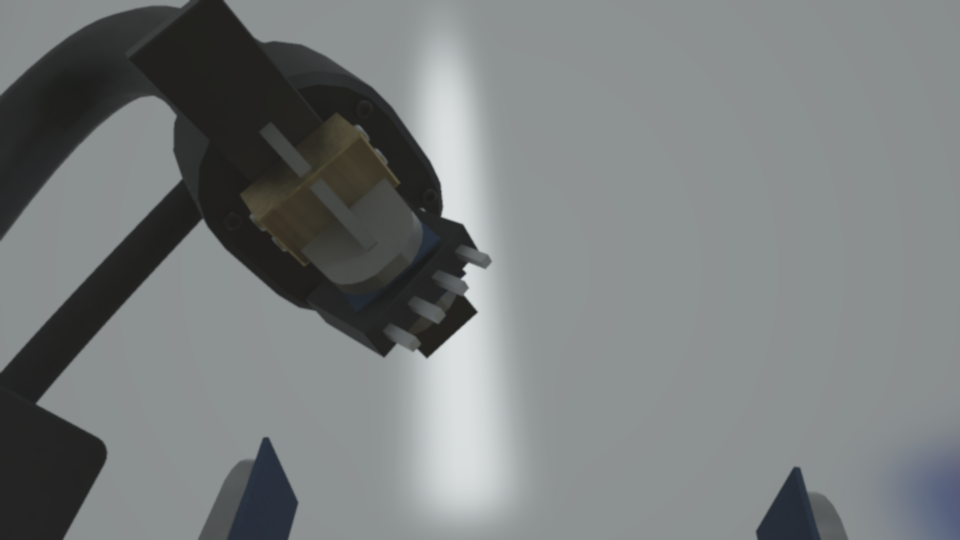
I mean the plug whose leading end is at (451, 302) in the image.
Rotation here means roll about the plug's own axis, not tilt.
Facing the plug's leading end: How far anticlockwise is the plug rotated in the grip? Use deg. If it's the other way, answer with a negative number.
-5
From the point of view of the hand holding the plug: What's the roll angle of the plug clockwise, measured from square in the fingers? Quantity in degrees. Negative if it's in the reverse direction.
-5
